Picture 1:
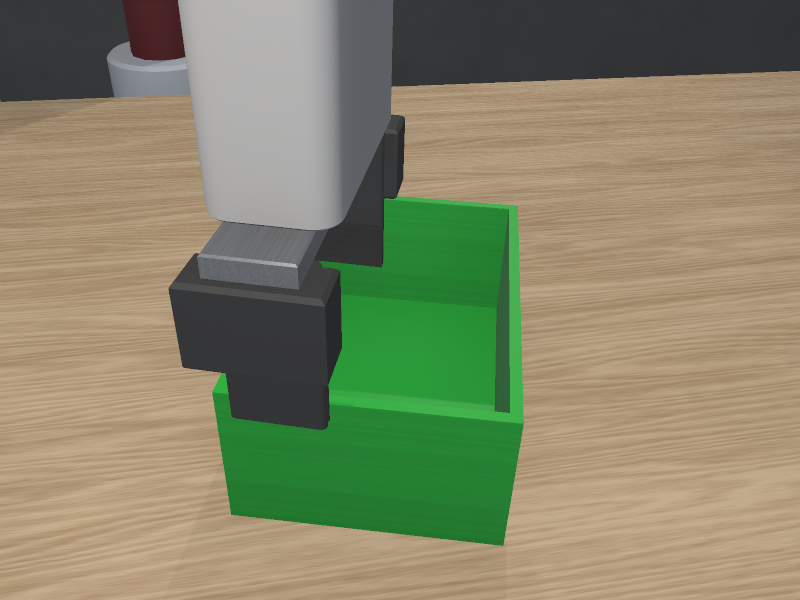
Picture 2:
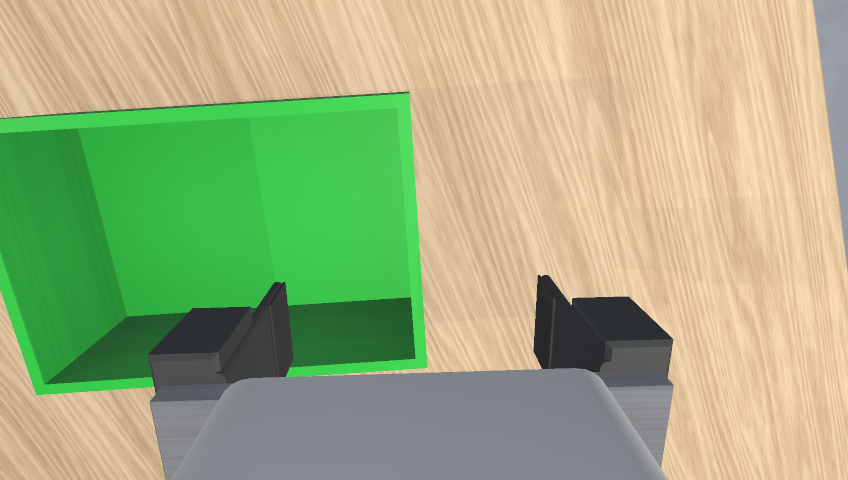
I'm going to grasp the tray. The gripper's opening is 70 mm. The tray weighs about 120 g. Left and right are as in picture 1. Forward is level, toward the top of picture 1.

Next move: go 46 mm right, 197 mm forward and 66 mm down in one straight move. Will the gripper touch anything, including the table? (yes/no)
yes
